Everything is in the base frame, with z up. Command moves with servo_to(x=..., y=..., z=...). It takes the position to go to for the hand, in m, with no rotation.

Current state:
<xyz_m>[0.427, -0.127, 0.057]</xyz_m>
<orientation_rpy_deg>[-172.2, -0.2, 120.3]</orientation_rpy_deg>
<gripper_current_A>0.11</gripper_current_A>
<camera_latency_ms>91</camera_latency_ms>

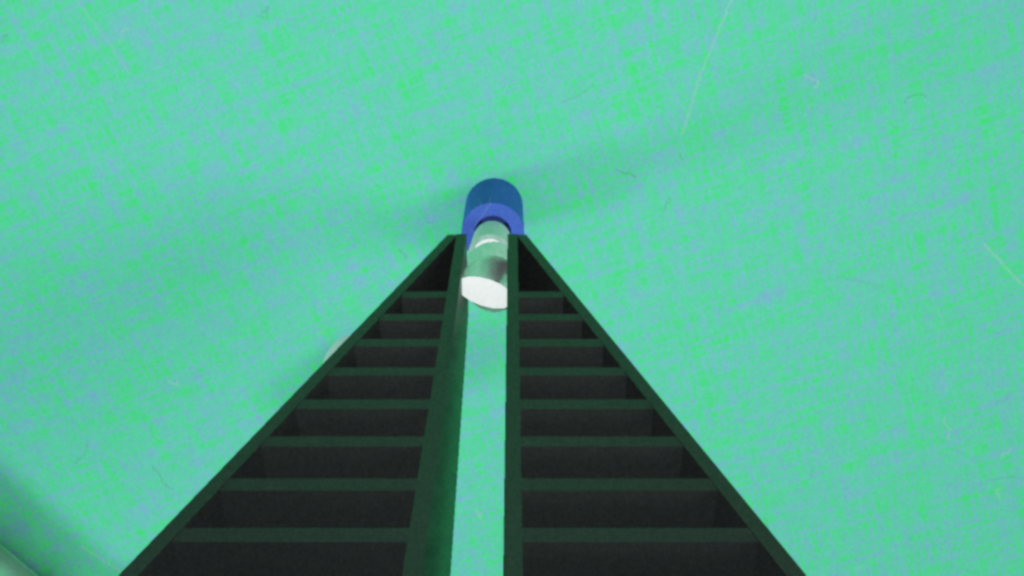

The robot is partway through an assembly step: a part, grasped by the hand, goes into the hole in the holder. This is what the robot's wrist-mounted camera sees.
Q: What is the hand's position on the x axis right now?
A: 0.427
